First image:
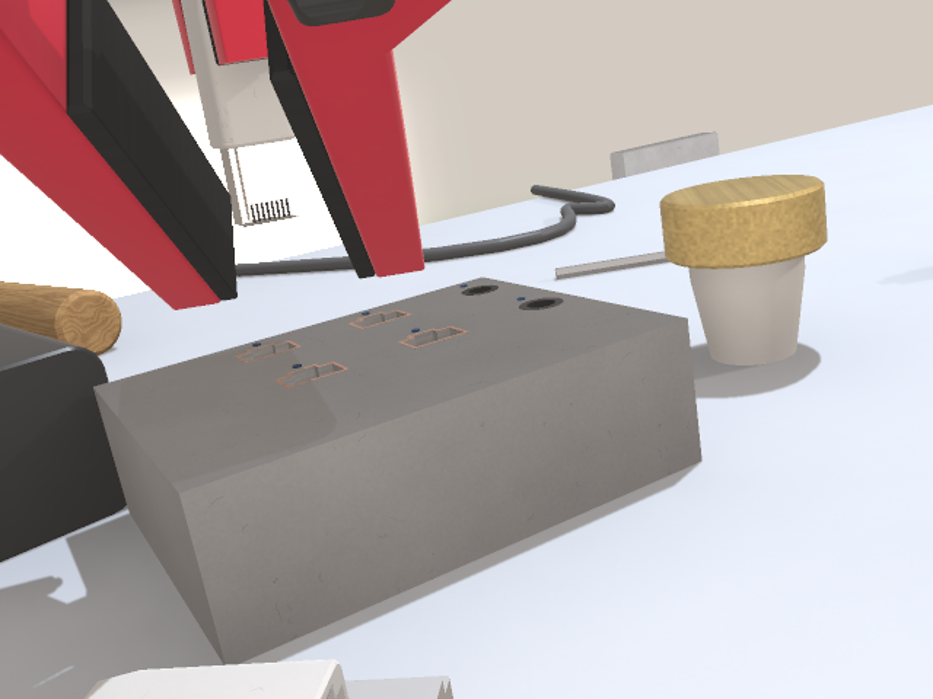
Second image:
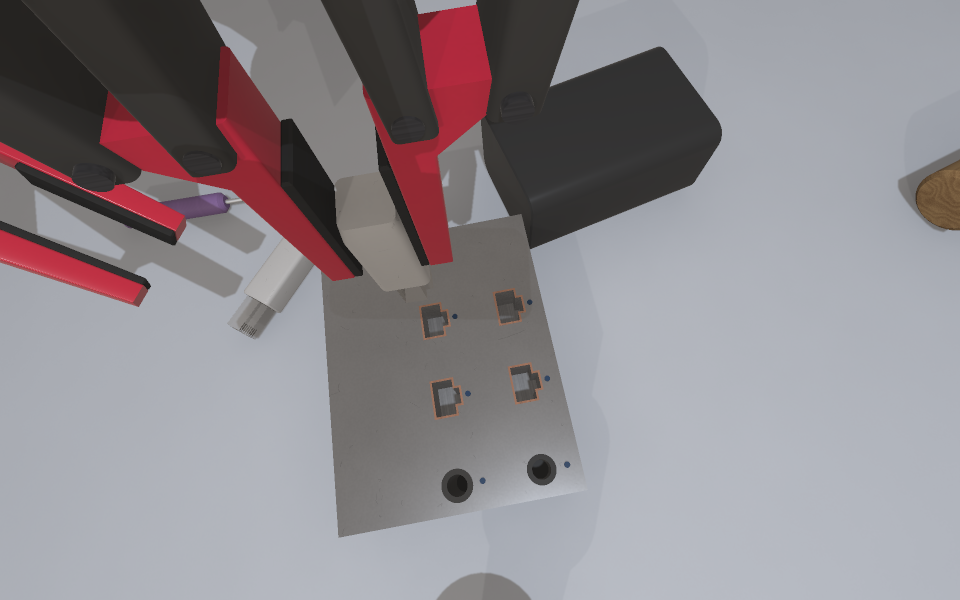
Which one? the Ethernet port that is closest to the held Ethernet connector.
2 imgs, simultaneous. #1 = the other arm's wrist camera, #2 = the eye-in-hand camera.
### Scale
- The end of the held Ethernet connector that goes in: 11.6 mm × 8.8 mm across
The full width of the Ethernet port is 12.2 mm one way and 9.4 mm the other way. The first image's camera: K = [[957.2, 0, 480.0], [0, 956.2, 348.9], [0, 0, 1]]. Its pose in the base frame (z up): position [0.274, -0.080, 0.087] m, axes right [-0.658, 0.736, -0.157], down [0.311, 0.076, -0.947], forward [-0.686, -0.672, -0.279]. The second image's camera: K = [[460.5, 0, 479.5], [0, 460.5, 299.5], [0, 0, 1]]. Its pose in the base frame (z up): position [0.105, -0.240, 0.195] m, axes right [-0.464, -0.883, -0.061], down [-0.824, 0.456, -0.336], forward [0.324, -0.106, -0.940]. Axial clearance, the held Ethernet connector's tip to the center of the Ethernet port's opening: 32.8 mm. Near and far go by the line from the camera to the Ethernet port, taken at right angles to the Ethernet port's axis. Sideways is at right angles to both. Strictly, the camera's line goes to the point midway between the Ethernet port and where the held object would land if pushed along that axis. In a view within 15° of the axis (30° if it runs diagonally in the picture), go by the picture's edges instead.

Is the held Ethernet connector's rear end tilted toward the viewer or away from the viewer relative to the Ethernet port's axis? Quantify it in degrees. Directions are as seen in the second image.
Toward, 1°
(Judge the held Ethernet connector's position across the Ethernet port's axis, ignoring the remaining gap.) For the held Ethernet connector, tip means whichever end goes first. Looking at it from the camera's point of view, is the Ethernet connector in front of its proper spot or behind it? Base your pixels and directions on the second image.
behind
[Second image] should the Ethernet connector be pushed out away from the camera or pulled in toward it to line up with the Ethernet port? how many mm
pulled in toward the camera, 1.7 mm
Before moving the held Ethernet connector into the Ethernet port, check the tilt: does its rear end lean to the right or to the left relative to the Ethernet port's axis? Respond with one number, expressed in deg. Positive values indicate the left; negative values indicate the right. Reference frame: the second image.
1
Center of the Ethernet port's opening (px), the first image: [311, 374]
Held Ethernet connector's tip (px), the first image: [267, 220]
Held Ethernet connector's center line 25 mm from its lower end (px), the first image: [243, 90]
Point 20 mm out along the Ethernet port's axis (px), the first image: [290, 281]
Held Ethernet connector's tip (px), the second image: [415, 283]
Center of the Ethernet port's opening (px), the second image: [432, 320]
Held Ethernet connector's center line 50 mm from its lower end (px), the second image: [365, 200]
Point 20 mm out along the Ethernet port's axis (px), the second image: [422, 303]
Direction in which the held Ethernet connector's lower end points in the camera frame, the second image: [0.07, 0.31, 0.95]
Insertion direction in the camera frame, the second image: [0.06, 0.34, 0.94]
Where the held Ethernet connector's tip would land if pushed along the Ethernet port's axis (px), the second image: [432, 316]
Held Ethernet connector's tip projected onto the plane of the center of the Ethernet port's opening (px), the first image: [302, 376]
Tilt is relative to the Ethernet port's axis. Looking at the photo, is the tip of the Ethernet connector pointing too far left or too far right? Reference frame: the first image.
It's pointing too far left.
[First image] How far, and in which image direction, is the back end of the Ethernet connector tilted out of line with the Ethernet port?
2° to the right
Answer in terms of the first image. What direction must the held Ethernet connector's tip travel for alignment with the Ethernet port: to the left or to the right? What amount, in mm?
Right, 1.8 mm
